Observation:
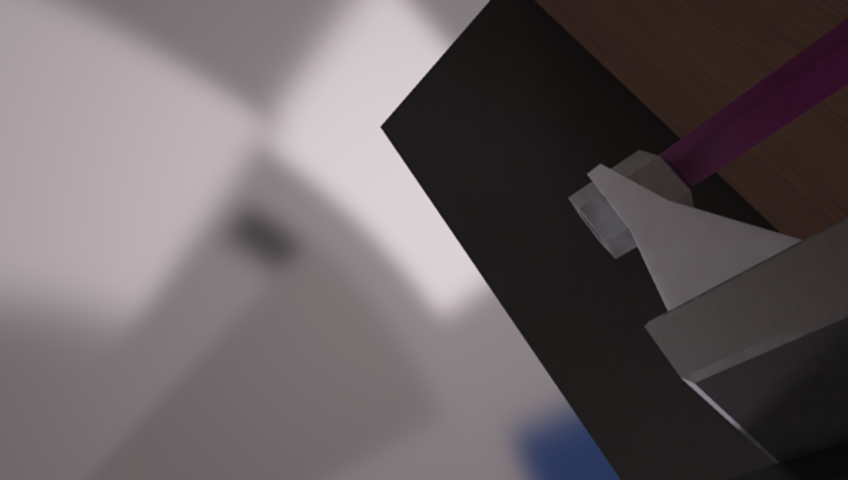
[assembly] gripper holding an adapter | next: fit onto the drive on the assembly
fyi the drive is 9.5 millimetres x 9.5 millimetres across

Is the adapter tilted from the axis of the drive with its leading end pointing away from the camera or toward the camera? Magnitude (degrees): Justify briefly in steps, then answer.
If it were straight, the adapter would be seen about 81° from end-on
It's seen about 75° from end-on
Its back end leans 81 - 75 = 6° toward the camera, so its leading end points away from the camera
So: away, 6°
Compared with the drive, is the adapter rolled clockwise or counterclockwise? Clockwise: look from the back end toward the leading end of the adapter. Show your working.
Across its leading end, its midline runs from [643, 160] to [693, 201]
Matched to the drive, that would run from [650, 173] to [687, 187]
So it's rolled about 32° clockwise
So: clockwise
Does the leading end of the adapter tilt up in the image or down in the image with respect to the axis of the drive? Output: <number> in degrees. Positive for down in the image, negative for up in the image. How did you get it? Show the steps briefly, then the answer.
Leading end at [666, 179]
20 mm back along its center line: [599, 222]
If it were straight, that would be at [601, 224]
The difference has a component of 3.3 px up in the image
At about 3.49 px/mm, that's 3.3 / 3.49 = 0.9 mm
Its back end leans asin(0.9 / 20) = 3° that way, so its leading end points down in the image
So: 3
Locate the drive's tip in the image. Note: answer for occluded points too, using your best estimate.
[674, 171]
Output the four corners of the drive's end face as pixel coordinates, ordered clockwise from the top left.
[656, 155], [672, 161], [693, 187], [675, 179]
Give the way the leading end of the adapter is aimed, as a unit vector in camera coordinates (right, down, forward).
[0.76, -0.57, -0.32]
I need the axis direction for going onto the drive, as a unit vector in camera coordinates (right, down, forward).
[0.69, -0.60, -0.40]
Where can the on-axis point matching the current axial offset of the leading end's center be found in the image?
[663, 178]
